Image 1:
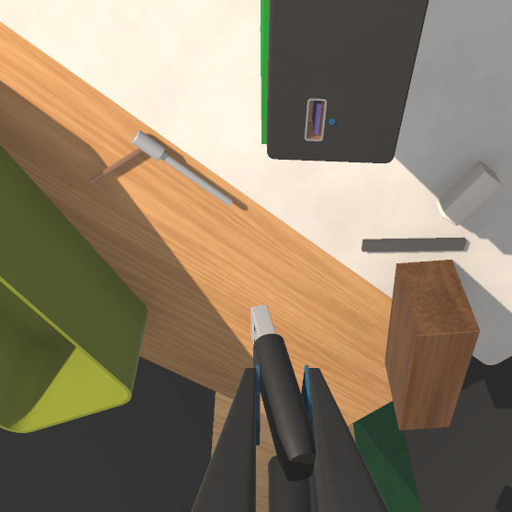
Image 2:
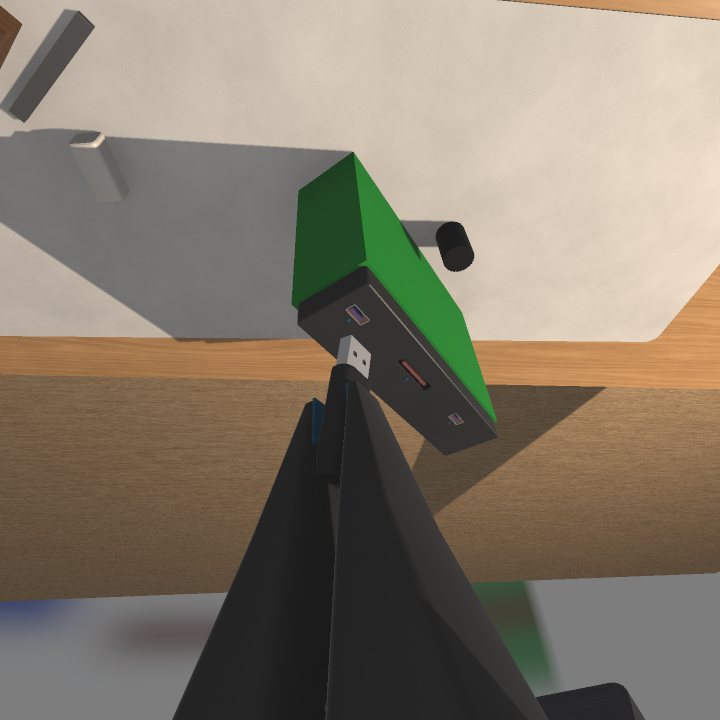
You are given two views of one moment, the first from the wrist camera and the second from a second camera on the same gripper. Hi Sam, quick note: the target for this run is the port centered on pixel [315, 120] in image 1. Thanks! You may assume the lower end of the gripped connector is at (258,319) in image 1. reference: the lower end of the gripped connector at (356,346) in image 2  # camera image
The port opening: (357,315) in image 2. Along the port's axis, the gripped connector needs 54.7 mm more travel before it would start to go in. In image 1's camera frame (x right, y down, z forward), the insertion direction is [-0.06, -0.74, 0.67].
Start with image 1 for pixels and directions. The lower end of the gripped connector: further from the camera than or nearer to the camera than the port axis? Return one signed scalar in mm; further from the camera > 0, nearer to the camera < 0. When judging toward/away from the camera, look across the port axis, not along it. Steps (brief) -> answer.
Image 1: tip at (258,319), port at (315,120)
Image 2: tip at (356,346), port at (357,315)
Let g be the gap along the axis, d the offset away from image 1's camera, and s the offset to the right in image 1
s ≈ -20.8 mm
In image 1 it looks 48.4 mm out along the axis: 0.44 g + 0.89 d + 0.13 s = 48.4
In image 2 it looks 10.2 mm out along the axis: 0.68 g - 0.59 d + 0.44 s = 10.2
Solving: g = 54.8 mm, d = 30.3 mm
=> 30.3
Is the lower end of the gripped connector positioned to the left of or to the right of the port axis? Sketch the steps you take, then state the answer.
Tip at (258,319), port at (315,120)
Gap along the axis ≈ 54.7 mm
Pushed straight in, it lands at (258,208)
Its miss has a component of 62.6 px to the left
Scale that way ≈ 3.0 px/mm
Offset = 62.6 / 3.0 = 20.9 mm
=> left
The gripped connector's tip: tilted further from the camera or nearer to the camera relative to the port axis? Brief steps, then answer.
If it were straight, the gripped connector would be seen about 46° from end-on
It's seen about 48° from end-on
Its rear end leans 48 - 46 = 2° further from the camera, so its tip points nearer to the camera
=> nearer
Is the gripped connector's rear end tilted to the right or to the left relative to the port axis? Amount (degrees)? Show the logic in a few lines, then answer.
Tip at (258,319)
30 mm back along its center line: (283,407)
If it were straight, that would be at (258,408)
The difference has a component of 25.0 px to the right
At about 4.08 px/mm, that's 25.0 / 4.08 = 6.1 mm
Its rear end leans asin(6.1 / 30) = 12° that way, so its tip points to the left
=> 12° right
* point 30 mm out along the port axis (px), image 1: (323,171)
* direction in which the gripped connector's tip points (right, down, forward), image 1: [-0.26, -0.73, 0.63]
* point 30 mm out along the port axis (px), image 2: (361,362)
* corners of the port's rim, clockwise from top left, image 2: (346,309), (354,305), (368,320), (360,324)
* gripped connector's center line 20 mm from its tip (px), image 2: (348,397)
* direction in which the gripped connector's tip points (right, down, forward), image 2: [0.11, -0.81, 0.57]
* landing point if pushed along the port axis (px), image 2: (348,250)
